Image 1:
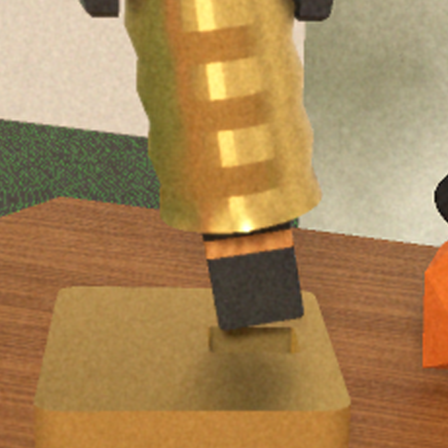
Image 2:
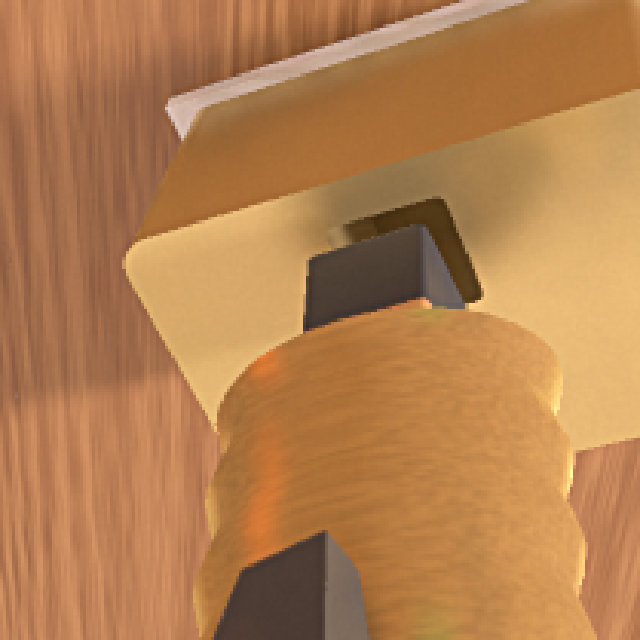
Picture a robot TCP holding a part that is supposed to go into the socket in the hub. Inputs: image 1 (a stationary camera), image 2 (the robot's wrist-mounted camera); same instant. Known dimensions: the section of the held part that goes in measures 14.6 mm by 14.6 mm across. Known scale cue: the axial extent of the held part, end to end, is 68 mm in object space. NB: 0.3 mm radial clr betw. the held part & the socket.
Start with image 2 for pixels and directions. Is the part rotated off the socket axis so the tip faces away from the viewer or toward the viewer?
toward

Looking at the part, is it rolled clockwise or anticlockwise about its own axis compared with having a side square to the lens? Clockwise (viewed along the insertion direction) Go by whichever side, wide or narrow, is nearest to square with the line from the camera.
anticlockwise

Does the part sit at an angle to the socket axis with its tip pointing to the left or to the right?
left

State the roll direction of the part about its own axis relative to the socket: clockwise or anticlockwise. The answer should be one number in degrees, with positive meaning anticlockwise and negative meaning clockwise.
+1

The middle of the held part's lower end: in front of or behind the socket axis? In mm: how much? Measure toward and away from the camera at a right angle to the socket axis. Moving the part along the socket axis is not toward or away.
0 mm
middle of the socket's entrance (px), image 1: x=253, y=339
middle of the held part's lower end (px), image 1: x=259, y=312
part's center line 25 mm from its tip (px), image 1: x=236, y=173
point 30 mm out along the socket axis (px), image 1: x=257, y=170
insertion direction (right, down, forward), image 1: [-0.08, 0.95, 0.30]
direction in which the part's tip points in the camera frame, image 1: [0.09, 0.93, 0.36]
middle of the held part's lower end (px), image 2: x=388, y=281
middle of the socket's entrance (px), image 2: x=405, y=265
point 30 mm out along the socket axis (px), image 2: x=382, y=424
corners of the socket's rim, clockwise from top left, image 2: x=322, y=230, x=443, y=194, x=486, y=299, x=369, y=330
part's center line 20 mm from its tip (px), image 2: x=387, y=409
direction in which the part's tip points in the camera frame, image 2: [-0.02, -0.65, 0.76]
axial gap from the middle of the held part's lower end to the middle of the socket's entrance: 5 mm
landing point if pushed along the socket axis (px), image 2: x=391, y=260
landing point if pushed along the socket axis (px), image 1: x=259, y=337
